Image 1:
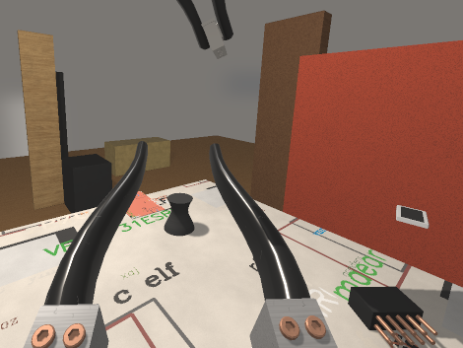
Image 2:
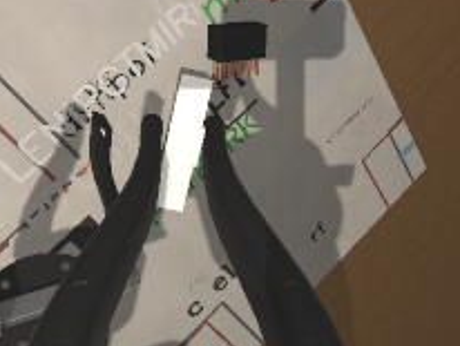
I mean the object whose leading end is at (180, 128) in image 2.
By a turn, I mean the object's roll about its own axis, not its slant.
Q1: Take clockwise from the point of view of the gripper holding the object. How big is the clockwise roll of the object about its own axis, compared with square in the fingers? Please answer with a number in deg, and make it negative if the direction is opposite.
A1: 10

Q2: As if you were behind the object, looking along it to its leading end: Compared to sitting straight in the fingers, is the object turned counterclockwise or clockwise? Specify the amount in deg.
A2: 10° clockwise

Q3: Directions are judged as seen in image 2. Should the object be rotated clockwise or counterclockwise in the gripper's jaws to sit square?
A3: Counterclockwise

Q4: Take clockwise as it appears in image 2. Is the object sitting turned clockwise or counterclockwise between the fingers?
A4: Clockwise
